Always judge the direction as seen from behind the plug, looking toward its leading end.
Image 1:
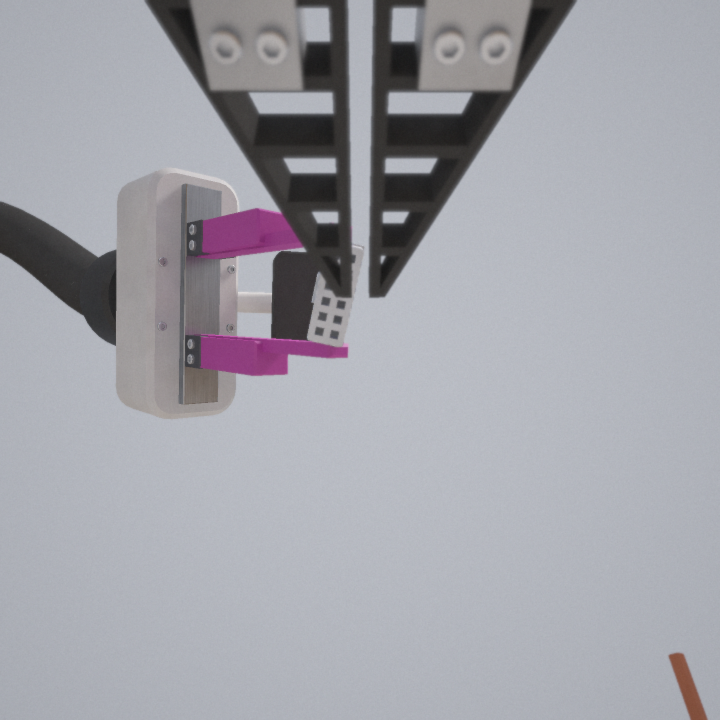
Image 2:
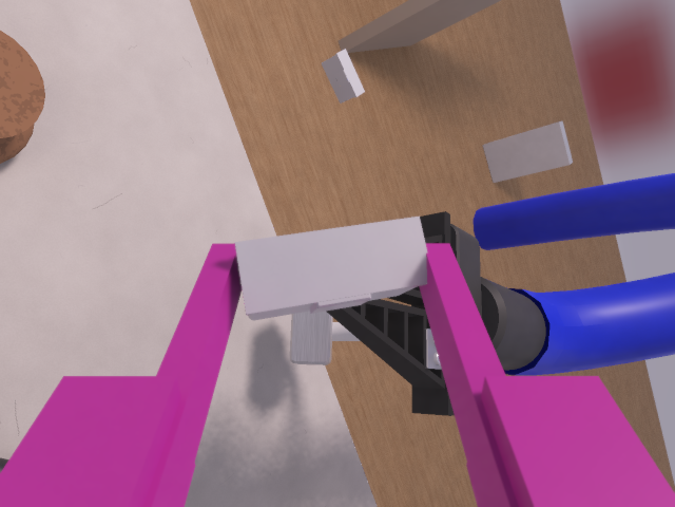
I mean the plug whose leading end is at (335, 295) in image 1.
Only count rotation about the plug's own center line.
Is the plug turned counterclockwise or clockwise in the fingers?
Counterclockwise
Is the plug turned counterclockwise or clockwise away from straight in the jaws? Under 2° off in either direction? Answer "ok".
Counterclockwise
